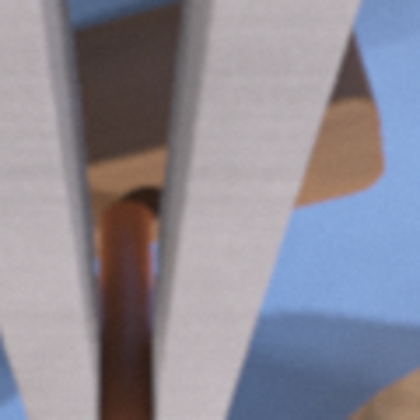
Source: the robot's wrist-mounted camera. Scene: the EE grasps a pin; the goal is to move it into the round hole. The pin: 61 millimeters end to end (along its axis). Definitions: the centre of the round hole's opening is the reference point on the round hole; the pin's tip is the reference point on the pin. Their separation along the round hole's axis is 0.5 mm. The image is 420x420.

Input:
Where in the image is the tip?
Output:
[125, 219]

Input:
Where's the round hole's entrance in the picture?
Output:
[144, 204]

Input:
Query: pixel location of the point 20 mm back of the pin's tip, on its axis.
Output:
[125, 344]

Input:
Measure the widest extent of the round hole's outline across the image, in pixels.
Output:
56

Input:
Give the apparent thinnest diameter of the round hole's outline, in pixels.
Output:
36

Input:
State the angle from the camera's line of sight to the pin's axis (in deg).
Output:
48

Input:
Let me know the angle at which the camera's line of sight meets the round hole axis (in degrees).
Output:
50

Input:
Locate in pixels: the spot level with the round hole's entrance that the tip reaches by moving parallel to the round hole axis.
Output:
[125, 216]

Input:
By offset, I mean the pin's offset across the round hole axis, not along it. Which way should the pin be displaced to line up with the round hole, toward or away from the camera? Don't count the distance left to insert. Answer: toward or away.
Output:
toward

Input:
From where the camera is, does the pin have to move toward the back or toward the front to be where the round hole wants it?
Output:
front

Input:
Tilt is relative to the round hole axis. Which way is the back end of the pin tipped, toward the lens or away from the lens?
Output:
Toward the lens

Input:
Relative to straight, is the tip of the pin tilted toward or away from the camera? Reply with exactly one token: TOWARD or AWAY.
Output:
AWAY
